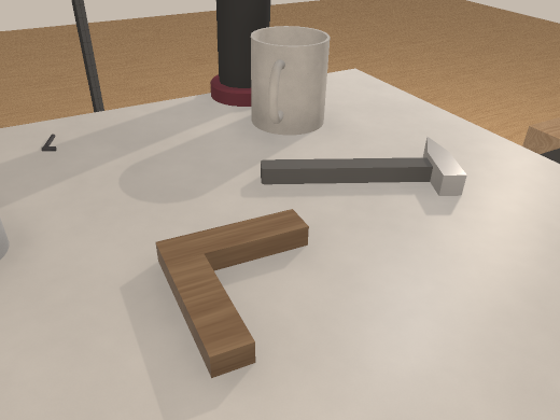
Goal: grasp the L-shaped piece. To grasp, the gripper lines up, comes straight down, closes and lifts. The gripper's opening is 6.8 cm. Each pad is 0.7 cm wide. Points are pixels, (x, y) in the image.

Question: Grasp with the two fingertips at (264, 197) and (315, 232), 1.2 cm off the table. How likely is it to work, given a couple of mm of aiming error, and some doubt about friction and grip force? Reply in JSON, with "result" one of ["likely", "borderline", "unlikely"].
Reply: {"result": "unlikely"}
